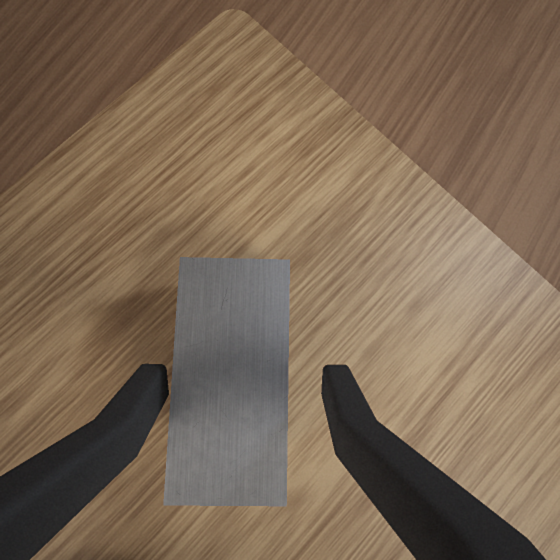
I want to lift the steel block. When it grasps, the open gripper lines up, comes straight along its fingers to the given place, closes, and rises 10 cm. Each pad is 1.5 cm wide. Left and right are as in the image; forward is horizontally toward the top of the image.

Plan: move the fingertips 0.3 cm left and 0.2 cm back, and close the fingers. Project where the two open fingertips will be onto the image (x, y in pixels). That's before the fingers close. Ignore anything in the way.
[159, 386] and [314, 386]

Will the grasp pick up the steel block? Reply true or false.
true

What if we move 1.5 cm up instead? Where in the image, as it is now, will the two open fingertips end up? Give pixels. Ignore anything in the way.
[152, 389] and [328, 389]
